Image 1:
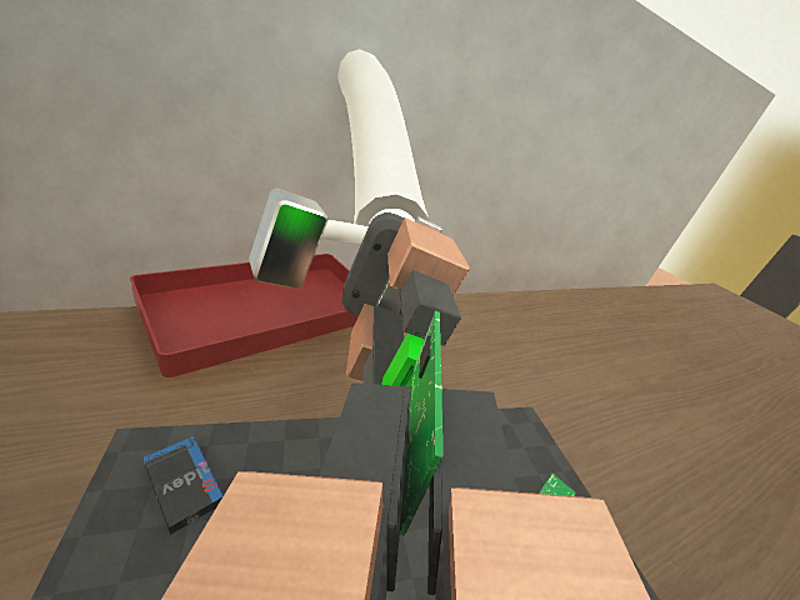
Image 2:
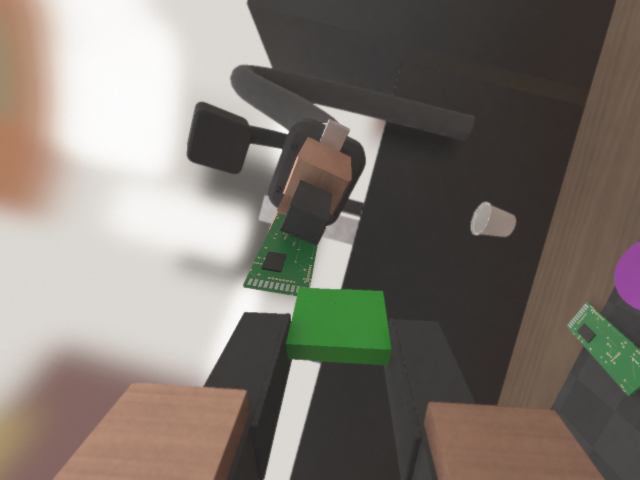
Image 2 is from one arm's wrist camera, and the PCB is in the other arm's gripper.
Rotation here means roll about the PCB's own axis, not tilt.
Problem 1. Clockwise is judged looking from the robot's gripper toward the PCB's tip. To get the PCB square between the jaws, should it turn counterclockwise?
yes
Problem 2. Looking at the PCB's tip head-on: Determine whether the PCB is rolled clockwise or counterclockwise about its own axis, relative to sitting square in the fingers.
counterclockwise
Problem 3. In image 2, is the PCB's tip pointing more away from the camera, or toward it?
toward
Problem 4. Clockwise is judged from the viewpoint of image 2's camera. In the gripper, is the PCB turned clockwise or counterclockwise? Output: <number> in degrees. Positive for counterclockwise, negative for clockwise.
15
